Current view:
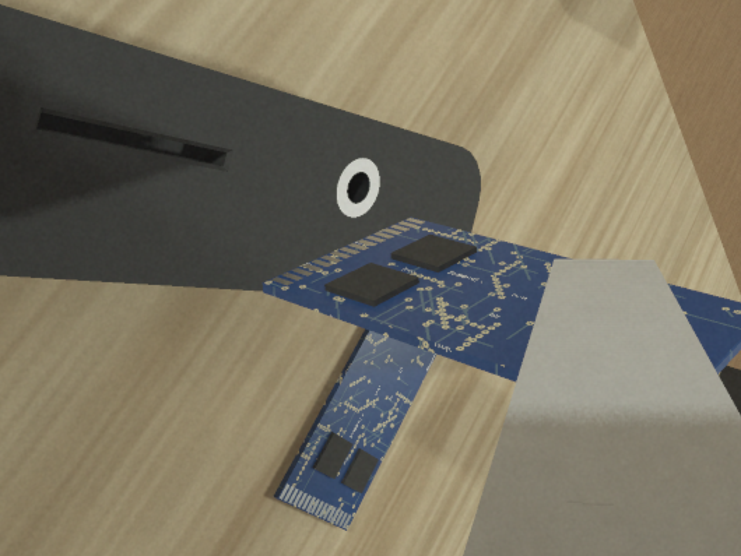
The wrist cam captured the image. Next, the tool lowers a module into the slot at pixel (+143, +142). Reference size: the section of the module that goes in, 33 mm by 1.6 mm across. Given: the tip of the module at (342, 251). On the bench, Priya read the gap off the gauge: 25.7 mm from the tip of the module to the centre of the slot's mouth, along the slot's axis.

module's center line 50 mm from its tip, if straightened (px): (608, 336)
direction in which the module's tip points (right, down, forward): [-0.84, -0.15, 0.53]
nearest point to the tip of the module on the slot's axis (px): (252, 173)

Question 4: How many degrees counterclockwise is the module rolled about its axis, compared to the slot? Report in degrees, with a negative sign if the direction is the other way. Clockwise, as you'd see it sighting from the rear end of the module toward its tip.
24

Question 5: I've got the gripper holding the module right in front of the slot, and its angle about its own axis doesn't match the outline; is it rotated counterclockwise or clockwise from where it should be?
It's rotated 24° counterclockwise from where it should be.
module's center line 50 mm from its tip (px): (607, 330)

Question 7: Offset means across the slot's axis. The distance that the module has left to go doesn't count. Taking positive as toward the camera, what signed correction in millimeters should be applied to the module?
+23.4 mm

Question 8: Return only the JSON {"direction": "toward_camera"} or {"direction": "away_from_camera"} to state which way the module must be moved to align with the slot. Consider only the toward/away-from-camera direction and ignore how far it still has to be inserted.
{"direction": "toward_camera"}

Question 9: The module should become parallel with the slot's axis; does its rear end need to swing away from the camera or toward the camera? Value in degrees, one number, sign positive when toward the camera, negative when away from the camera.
-1

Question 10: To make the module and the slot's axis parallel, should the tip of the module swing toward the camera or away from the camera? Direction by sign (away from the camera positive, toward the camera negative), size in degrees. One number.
-1
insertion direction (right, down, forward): [-0.84, -0.16, 0.52]
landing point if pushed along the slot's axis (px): (238, 218)

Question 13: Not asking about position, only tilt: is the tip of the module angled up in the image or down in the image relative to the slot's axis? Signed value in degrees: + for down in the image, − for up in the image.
1
